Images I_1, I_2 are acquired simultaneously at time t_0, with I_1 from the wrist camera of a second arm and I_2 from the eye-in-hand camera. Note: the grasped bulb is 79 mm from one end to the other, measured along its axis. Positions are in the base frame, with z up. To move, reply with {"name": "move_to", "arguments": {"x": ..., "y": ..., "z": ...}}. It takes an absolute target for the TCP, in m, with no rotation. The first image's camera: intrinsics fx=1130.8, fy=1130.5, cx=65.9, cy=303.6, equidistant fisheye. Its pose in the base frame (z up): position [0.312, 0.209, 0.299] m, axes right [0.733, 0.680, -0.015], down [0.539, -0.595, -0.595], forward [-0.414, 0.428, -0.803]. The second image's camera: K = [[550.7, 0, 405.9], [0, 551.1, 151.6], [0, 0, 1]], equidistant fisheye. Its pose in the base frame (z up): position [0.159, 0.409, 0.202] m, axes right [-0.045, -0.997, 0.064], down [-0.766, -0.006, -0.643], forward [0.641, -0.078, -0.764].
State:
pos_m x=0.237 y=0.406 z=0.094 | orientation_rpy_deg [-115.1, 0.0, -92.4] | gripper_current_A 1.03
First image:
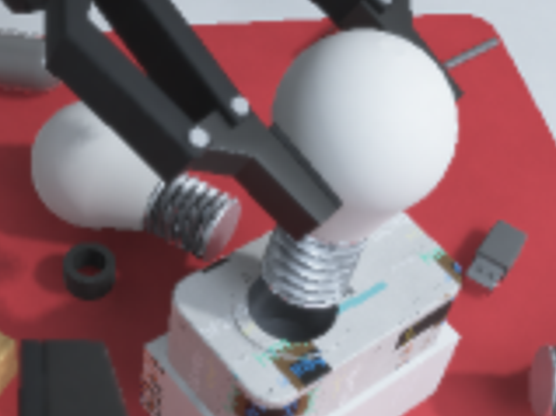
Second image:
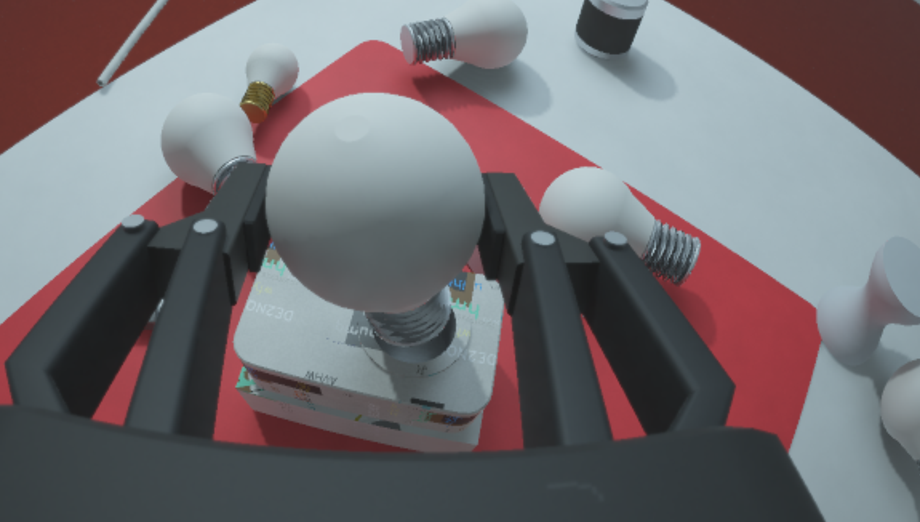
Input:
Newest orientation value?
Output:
[-115.1, 0.0, -92.4]
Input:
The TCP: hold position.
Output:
{"name": "move_to", "arguments": {"x": 0.237, "y": 0.406, "z": 0.094}}
